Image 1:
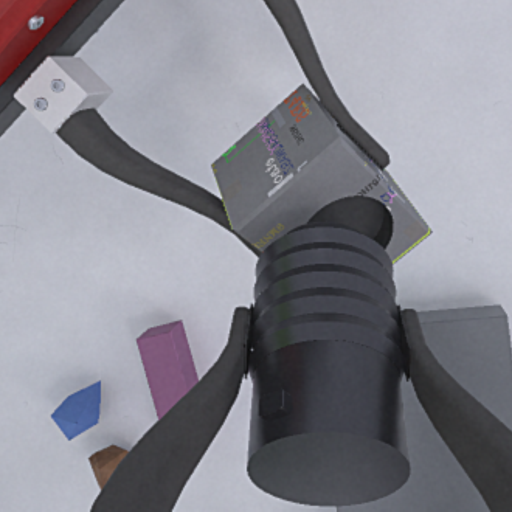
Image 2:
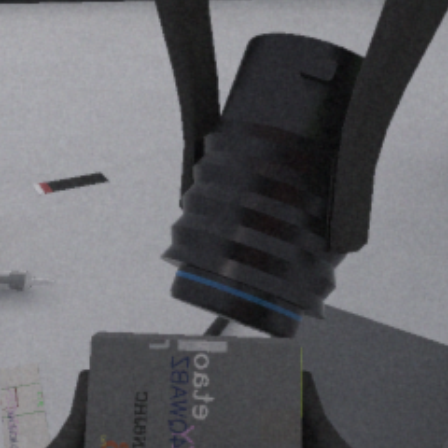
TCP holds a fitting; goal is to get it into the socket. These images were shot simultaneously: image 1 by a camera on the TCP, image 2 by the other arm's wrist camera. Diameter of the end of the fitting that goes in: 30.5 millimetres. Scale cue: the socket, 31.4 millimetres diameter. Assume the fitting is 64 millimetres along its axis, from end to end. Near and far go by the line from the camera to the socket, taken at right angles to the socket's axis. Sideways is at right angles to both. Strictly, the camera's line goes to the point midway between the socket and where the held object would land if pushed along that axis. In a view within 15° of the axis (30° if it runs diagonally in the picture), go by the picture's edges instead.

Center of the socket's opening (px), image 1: [346, 237]
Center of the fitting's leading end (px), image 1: [323, 254]
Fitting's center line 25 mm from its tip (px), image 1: [325, 325]
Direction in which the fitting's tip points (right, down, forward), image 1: [0.03, -0.63, 0.77]
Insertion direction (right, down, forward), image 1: [-0.27, -0.49, 0.83]
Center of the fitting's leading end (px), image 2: [229, 319]
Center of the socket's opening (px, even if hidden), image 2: [197, 343]
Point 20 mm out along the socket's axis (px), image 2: [199, 259]
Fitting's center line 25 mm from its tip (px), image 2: [265, 218]
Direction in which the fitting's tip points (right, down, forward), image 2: [-0.35, 0.92, -0.16]
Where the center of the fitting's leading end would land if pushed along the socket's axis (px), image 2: [229, 343]
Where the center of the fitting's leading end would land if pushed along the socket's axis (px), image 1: [318, 243]
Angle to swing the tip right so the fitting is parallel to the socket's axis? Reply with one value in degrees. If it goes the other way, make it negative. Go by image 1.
-19
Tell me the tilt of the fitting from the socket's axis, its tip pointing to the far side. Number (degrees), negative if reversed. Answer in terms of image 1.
-1
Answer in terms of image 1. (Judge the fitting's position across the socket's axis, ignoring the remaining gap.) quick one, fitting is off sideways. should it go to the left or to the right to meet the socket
to the right
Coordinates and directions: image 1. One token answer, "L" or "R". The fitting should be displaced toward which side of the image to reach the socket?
R
